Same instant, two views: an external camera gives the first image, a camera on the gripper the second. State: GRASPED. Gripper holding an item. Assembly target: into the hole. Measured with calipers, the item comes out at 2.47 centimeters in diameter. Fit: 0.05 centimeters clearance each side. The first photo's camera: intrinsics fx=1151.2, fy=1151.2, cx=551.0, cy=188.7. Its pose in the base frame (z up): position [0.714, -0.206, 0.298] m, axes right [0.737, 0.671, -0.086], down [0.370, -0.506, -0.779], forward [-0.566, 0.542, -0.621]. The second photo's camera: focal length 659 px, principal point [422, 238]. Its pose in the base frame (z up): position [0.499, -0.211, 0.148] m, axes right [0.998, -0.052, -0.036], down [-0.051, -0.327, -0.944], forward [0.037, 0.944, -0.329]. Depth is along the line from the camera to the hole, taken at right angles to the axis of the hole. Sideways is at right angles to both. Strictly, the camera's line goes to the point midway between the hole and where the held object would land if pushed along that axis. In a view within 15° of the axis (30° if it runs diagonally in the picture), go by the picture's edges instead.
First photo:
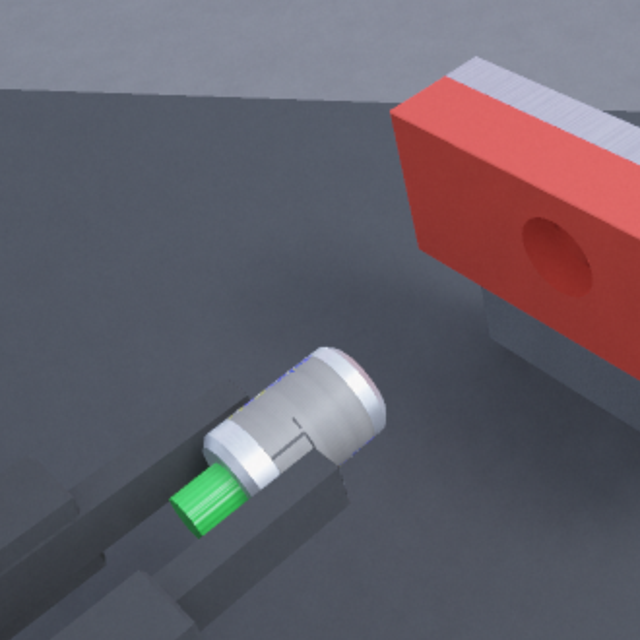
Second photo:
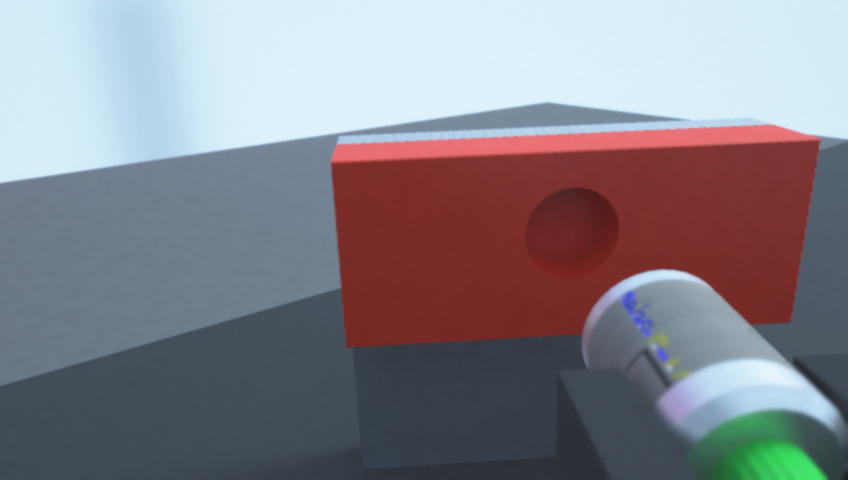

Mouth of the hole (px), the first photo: [556, 257]
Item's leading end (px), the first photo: [357, 383]
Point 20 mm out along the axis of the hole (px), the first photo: [505, 299]
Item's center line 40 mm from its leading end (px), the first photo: [219, 494]
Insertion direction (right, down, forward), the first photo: [0.67, -0.51, 0.54]
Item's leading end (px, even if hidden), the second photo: [649, 330]
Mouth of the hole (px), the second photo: [572, 233]
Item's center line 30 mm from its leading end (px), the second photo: [732, 444]
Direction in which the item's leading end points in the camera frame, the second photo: [-0.04, -0.36, 0.93]
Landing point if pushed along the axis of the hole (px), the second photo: [556, 217]
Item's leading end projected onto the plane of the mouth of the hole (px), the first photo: [543, 237]
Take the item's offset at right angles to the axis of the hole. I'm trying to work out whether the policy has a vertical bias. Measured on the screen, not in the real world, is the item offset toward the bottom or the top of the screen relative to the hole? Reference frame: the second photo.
Top
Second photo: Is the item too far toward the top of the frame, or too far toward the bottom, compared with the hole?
Too far toward the top
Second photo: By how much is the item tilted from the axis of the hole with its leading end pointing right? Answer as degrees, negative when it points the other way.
1
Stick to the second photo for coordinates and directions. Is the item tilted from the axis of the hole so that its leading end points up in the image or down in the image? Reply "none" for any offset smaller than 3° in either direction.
none
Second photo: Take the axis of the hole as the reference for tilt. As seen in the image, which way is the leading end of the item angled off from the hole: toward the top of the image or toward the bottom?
top
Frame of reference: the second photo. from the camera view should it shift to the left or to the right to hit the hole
to the right
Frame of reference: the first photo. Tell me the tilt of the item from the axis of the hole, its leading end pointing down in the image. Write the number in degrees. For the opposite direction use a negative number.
-1
